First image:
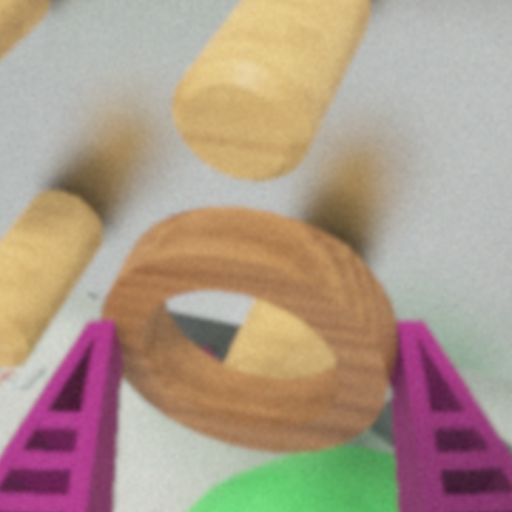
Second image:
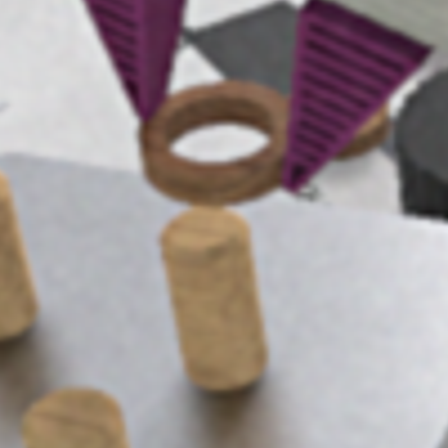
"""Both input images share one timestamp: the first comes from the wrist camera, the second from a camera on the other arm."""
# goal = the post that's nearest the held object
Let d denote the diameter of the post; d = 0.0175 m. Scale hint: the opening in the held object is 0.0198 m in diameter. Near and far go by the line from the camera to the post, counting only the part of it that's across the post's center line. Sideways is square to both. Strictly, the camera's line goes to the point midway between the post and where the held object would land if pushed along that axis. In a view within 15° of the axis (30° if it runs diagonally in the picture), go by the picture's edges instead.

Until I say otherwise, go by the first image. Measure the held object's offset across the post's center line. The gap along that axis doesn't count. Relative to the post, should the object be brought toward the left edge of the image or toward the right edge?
It should be brought toward the left edge.
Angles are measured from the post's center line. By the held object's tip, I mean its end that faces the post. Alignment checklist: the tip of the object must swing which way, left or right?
right
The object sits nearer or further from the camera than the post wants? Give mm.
Further, 1.4 mm.
